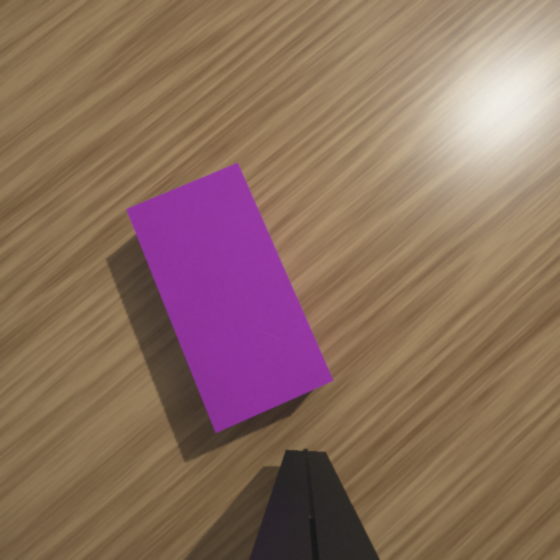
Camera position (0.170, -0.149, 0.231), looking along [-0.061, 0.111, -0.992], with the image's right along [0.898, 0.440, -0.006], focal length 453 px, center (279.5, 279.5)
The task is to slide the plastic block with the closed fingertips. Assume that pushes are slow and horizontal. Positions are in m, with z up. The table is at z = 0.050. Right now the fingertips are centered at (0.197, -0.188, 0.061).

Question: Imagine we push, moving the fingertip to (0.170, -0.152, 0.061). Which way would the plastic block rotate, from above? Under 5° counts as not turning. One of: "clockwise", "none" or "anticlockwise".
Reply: anticlockwise
